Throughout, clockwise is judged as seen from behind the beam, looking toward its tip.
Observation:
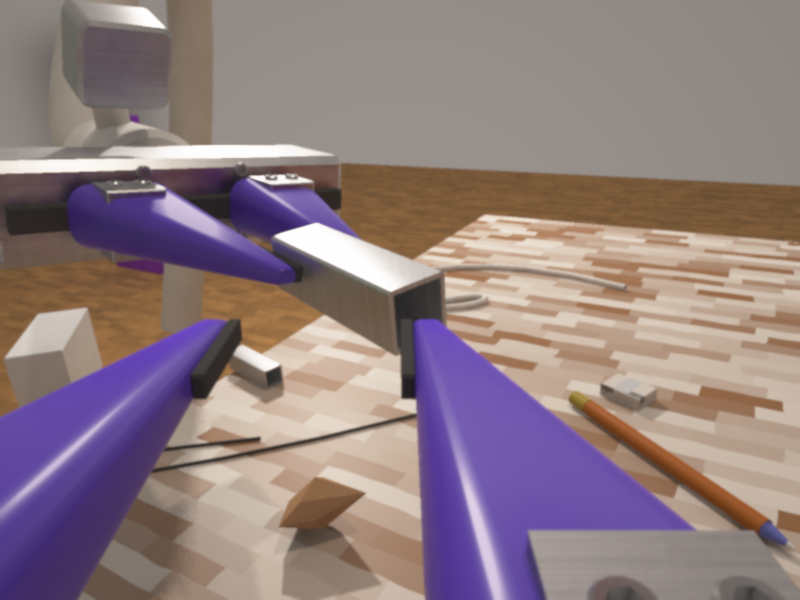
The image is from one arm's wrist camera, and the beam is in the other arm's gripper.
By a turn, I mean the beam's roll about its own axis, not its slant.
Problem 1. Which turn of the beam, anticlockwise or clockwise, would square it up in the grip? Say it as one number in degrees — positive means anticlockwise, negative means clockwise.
+9.8
